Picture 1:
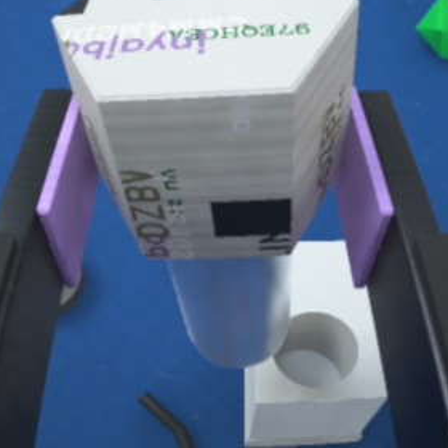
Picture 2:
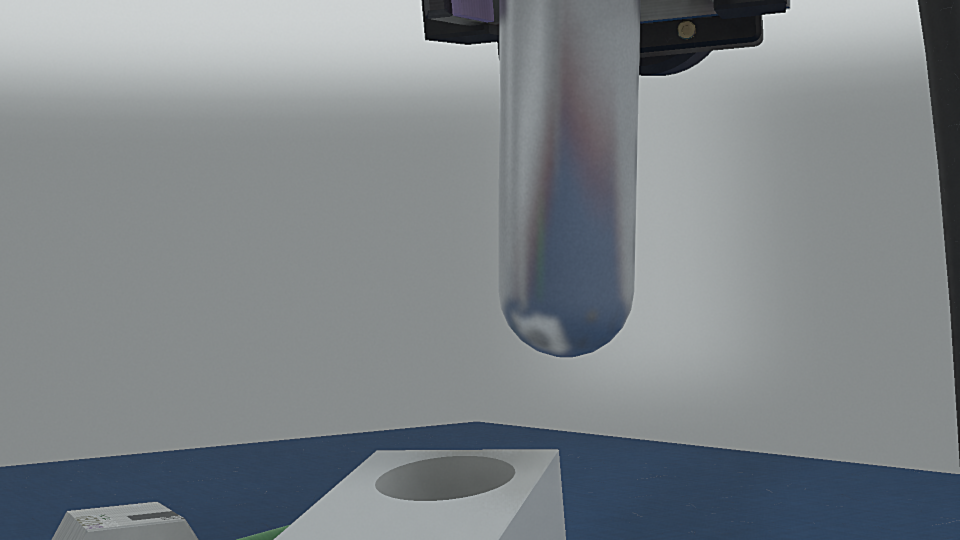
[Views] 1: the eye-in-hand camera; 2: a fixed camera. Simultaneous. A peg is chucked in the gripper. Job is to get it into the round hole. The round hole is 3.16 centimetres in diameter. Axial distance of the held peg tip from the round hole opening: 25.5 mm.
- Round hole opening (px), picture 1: [315, 348]
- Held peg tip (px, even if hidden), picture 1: [240, 339]
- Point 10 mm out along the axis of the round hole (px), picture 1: [320, 336]
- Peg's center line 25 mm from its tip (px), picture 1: [236, 302]
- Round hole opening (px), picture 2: [445, 477]
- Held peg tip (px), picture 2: [565, 354]
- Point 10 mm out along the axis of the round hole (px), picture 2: [441, 433]
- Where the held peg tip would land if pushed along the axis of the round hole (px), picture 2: [574, 465]
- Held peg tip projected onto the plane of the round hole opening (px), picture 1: [238, 369]
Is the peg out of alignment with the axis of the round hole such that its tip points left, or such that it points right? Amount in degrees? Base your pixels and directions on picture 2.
5 degrees left
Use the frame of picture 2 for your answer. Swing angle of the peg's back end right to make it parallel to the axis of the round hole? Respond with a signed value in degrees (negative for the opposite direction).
-5
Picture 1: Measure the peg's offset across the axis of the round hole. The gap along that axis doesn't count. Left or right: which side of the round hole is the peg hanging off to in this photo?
left
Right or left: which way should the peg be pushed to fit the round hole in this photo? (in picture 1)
It should be pushed to the right.
